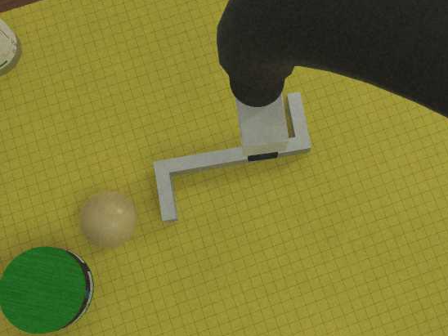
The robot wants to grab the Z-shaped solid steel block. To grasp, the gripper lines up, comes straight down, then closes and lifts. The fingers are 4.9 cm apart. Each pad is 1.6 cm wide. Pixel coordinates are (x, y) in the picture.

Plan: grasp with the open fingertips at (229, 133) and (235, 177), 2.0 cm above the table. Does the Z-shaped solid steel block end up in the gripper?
Yes.
